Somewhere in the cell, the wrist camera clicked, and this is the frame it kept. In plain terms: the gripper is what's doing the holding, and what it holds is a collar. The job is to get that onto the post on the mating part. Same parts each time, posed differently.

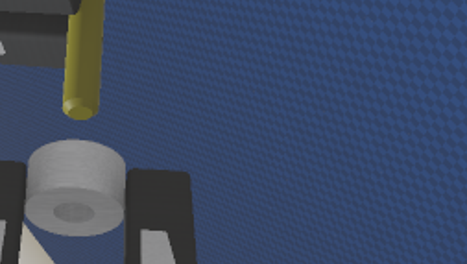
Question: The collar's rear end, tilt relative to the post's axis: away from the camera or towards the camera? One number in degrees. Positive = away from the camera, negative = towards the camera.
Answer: 0
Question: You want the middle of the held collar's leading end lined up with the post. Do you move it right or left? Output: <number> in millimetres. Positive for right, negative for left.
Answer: 0
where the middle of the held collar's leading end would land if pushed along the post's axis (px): [80, 113]
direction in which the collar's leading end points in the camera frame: [0.10, -0.87, 0.49]

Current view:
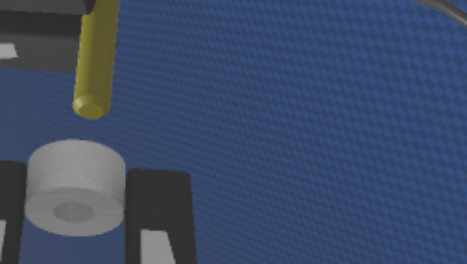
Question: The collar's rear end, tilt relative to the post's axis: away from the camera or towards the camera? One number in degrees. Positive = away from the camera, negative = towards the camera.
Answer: +3
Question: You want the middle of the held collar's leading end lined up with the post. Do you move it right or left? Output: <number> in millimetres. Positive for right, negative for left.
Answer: +1
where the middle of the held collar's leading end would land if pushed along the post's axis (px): [81, 122]
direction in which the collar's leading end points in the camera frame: [0.10, -0.87, 0.49]

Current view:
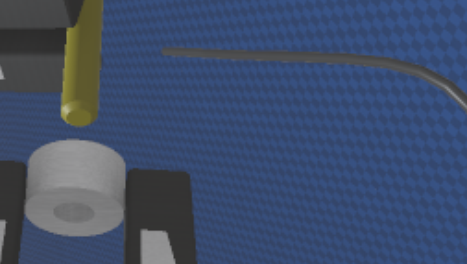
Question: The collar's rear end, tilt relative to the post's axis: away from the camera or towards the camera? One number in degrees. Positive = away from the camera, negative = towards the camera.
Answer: +9
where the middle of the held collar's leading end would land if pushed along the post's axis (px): [79, 131]
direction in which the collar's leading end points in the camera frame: [0.10, -0.87, 0.49]

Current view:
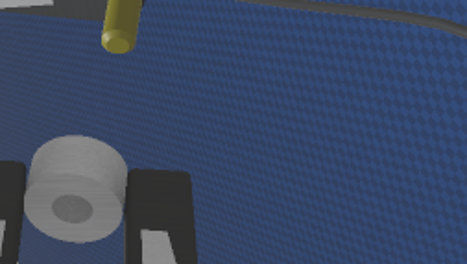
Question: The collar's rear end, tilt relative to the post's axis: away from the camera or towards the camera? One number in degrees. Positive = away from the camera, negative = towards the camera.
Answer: -7
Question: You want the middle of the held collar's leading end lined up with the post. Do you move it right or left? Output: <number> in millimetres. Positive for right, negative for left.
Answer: +3
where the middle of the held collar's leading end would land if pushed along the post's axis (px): [103, 40]
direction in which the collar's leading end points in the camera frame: [0.20, -0.72, 0.66]

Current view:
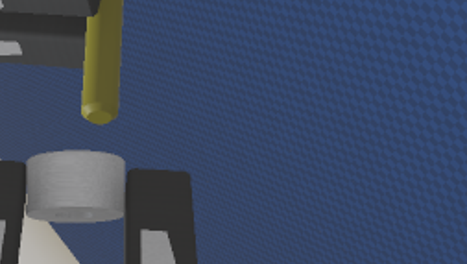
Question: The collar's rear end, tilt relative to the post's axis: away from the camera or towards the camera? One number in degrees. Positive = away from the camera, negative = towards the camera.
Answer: +19
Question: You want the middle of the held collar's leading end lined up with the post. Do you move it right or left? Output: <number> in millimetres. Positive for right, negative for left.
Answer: +4
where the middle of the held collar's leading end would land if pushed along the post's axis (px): [78, 112]
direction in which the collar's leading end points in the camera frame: [0.01, -0.99, 0.17]

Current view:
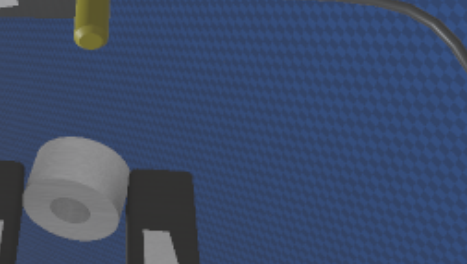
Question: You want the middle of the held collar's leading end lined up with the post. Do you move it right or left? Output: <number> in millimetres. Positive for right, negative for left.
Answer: 0
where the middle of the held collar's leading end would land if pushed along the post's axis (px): [91, 41]
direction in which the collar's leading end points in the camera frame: [0.30, -0.78, 0.55]

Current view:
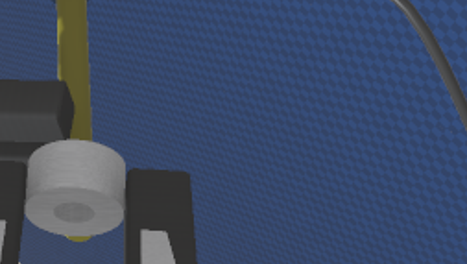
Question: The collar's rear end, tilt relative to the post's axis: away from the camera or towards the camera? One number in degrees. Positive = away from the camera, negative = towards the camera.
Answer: -1
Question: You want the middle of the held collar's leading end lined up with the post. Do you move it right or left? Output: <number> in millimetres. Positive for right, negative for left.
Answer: 0
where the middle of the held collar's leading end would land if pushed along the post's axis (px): [76, 161]
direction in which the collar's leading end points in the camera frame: [0.10, -0.87, 0.49]

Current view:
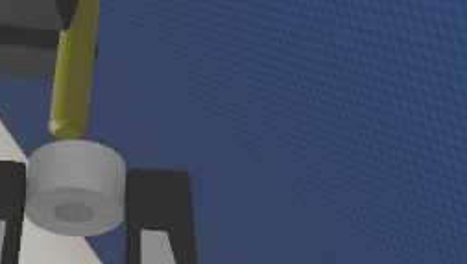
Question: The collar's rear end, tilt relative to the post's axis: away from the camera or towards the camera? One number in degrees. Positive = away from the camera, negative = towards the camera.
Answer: -2
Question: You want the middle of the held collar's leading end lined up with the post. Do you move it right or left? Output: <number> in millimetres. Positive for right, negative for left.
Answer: -2
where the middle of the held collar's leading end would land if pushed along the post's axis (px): [79, 139]
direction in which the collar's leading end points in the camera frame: [0.10, -0.87, 0.49]
